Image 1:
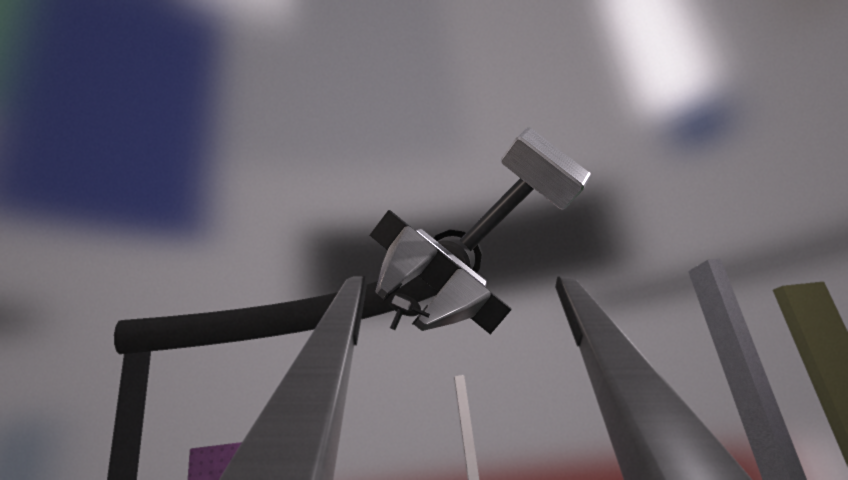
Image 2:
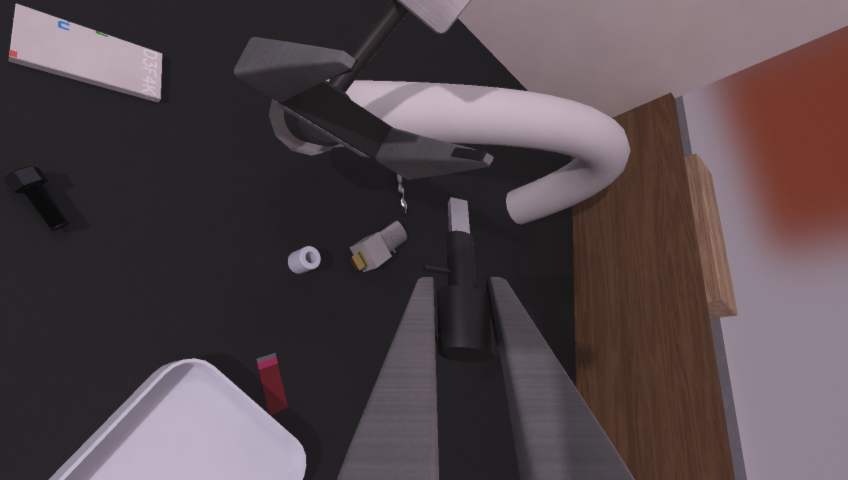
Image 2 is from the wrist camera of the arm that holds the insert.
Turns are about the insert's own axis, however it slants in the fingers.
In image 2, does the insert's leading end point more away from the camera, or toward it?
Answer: Away
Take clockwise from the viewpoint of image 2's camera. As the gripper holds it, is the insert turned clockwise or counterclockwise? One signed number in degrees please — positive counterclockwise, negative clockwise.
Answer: -15.5
